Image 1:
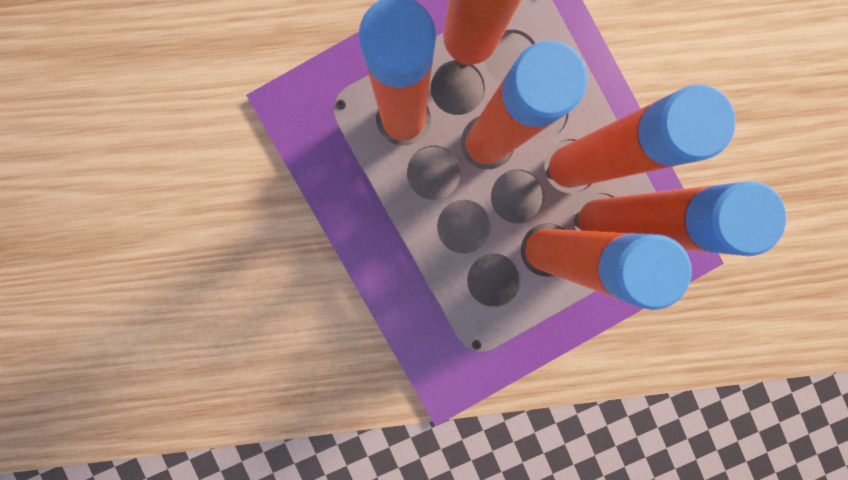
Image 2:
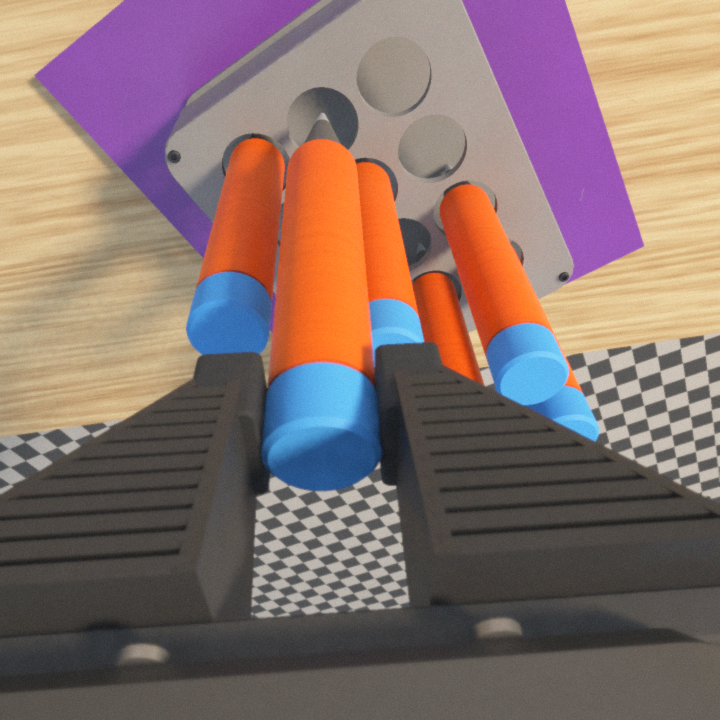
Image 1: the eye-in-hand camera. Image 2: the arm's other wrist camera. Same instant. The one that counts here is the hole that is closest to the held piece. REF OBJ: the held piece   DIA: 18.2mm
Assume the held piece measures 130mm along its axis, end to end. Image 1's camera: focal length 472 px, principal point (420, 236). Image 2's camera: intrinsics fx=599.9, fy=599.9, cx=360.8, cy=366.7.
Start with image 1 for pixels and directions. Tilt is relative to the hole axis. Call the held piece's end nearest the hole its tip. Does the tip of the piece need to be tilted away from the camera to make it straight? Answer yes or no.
no
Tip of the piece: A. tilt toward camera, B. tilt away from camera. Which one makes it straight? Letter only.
A
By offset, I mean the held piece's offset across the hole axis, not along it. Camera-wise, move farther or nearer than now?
Nearer
